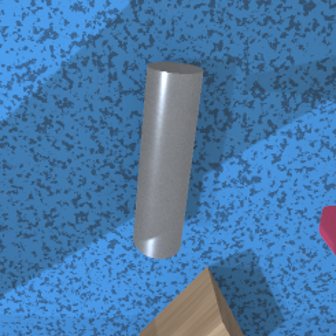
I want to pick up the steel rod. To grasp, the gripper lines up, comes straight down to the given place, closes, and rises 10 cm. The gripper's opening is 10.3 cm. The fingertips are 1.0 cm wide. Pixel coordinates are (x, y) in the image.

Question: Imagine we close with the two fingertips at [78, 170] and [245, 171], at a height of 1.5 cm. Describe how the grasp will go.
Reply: It's held firmly, and lifts cleanly.
